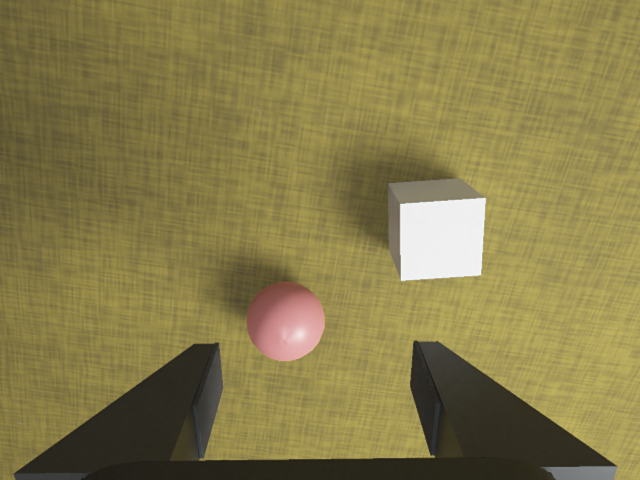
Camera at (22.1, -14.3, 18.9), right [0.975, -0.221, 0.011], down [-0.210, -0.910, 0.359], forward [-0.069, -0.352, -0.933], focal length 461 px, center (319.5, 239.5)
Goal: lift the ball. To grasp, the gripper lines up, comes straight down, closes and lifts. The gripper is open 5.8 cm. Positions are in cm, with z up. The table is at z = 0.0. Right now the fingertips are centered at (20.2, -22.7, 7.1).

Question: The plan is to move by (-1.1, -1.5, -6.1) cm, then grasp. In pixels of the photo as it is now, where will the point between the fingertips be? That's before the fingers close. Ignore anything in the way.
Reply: (298, 312)

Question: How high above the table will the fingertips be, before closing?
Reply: 1.0 cm

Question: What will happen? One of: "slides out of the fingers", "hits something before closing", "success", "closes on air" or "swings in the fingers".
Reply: success

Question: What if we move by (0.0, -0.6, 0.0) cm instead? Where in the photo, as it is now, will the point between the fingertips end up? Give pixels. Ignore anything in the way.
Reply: (320, 380)

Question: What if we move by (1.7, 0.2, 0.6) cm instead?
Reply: (373, 360)

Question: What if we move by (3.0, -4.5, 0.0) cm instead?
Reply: (432, 457)

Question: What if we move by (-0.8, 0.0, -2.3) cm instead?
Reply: (295, 329)
